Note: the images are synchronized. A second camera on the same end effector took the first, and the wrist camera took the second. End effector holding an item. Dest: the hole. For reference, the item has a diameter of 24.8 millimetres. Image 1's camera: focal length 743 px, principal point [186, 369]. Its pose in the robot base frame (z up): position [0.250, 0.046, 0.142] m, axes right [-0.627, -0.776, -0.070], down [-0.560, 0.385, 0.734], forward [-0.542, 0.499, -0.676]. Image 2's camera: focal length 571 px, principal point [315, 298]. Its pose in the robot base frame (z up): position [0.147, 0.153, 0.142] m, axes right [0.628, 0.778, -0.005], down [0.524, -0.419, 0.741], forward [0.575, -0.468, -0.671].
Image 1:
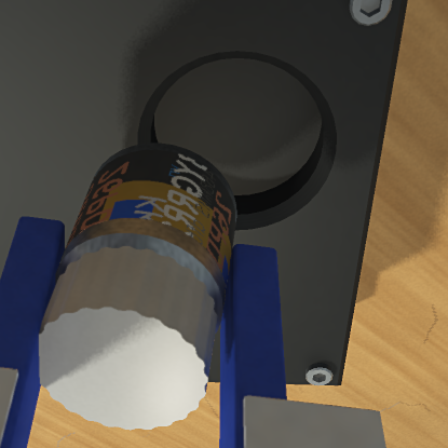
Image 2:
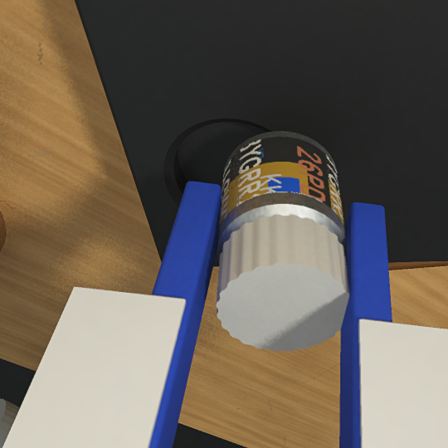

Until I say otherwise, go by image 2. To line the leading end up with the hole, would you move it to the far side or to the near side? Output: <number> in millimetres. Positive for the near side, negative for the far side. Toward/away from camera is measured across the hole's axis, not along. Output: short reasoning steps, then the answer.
Image 2: leading end at [280, 175], hole at [234, 181]
Image 1: leading end at [164, 203], hole at [235, 149]
Let g be the gap along the axis, d the offset away from image 2's camera, and s the offset to the right in image 2
s ≈ 10.2 mm
In image 2 it looks -3.1 mm out along the axis: 0.6 g + 0.8 d - 0.05 s = -3.1
In image 1 it looks 9.1 mm out along the axis: 0.51 g - 0.84 d - 0.16 s = 9.1
Solving: g = 7.0 mm, d = -8.5 mm
So: -8.5
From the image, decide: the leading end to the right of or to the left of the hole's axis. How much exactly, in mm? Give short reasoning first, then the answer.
Leading end at [280, 175], hole at [234, 181]
Gap along the axis ≈ 6.8 mm
Pushed straight in, it lands at [282, 157]
Its miss has a component of 44.2 px right
Scale that way ≈ 4.34 px/mm
Offset = 44.2 / 4.34 = 10.2 mm
So: 10.2 mm right
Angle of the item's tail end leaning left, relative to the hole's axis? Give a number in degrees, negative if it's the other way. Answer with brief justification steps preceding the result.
Leading end at [280, 175]
30 mm back along its center line: [283, 273]
If it were straight, that would be at [273, 272]
The difference has a component of 10.1 px right
At about 5.42 px/mm, that's 10.1 / 5.42 = 1.9 mm
Its tail end leans asin(1.9 / 30) = 4° that way, so its leading end points left
So: -4
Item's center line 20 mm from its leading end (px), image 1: [143, 280]
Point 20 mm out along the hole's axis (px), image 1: [232, 221]
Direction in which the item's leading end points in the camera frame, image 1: [0.13, -0.72, 0.68]
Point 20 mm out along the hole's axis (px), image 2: [225, 238]
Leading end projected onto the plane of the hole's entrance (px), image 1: [167, 180]
